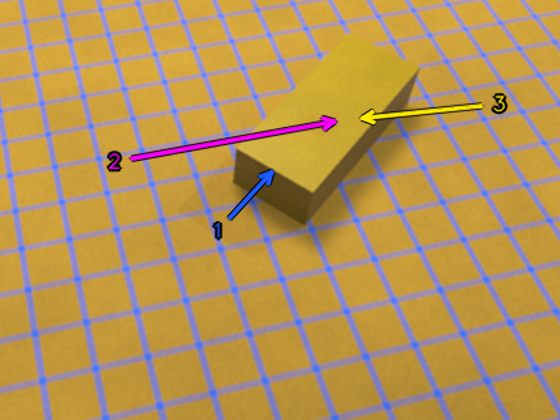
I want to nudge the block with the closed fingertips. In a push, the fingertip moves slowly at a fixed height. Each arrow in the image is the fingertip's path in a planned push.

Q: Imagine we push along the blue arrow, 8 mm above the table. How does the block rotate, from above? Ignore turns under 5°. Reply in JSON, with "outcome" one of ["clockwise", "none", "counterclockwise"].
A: {"outcome": "none"}
